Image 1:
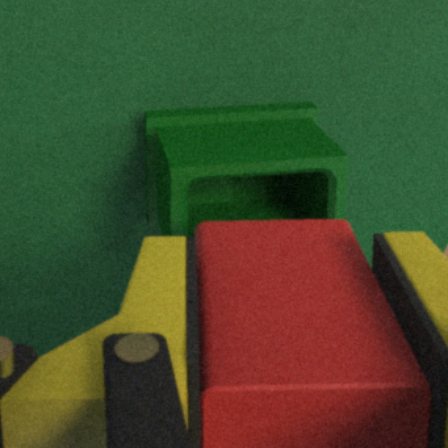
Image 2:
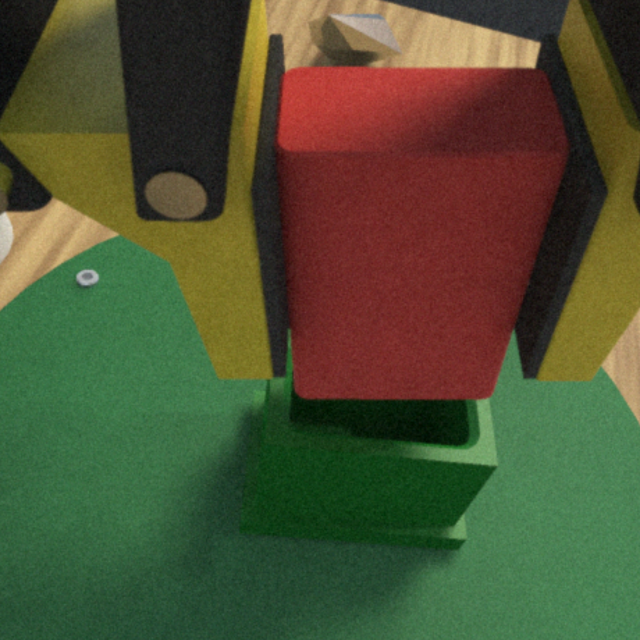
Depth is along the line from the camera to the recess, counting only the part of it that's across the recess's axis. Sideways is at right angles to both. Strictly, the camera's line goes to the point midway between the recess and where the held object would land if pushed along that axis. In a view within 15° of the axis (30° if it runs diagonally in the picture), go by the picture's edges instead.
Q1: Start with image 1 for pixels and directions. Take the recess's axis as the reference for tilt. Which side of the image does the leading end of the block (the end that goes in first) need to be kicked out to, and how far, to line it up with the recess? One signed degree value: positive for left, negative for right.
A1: 8°
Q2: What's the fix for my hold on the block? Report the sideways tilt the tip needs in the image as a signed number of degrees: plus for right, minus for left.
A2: -8°
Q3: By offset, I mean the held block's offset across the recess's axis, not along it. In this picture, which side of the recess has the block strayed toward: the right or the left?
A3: It has strayed toward the left.
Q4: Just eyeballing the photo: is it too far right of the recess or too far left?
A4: It's too far left.
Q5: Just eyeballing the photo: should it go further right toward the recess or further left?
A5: It should go further right.
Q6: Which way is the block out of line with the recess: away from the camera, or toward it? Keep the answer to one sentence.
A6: It is out of line away from the camera.
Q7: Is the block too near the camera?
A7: No
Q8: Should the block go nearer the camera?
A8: Yes
